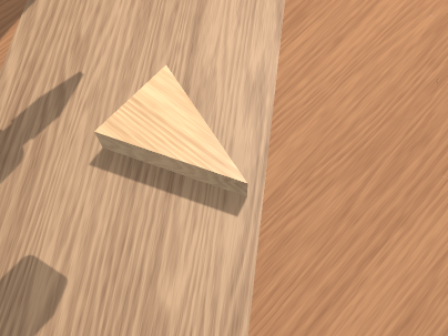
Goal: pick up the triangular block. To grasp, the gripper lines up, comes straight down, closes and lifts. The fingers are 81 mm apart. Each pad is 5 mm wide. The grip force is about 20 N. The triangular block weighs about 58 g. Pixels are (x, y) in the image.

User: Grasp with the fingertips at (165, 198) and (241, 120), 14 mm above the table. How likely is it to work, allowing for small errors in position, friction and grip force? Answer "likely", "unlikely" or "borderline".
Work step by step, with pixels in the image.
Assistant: Way in: clear.
The fingers overlap it by 10 mm from their tips.
Width at the pads: 28 mm
Once gripped, the pads press on it about 20° from head-on.
Weight: about 58 g
Center of mass: (170, 132), 34 mm horizontally from the middle of where it's gripped
The pads can hold that.
Answer: likely
